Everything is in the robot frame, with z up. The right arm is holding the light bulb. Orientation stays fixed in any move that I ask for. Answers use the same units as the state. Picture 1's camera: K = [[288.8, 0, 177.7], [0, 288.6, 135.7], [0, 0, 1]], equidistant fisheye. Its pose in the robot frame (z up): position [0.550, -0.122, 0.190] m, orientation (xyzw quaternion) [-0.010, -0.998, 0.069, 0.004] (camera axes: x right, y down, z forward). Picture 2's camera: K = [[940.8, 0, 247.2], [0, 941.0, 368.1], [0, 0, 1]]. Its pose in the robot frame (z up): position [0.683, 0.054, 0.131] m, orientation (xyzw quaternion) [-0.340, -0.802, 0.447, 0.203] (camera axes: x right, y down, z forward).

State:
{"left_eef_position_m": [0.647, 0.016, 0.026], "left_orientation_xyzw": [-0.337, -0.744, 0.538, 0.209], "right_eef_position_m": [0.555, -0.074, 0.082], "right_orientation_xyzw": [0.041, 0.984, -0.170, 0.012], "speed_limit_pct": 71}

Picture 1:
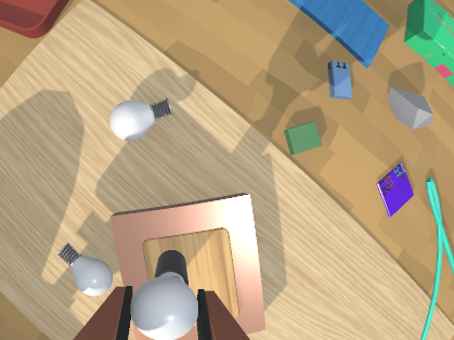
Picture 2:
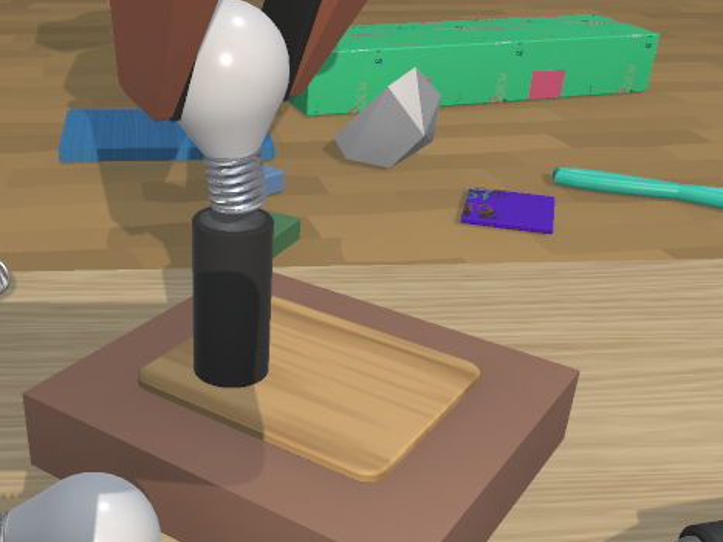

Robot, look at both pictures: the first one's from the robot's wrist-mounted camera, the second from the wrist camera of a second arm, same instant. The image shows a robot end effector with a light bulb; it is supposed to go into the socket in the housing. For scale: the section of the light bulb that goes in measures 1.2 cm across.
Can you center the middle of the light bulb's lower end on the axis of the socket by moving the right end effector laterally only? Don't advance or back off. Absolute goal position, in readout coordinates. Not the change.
[0.557, -0.074, 0.082]

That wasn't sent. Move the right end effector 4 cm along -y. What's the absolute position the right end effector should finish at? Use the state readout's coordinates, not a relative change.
[0.555, -0.114, 0.082]

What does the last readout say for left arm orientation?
[-0.337, -0.744, 0.538, 0.209]
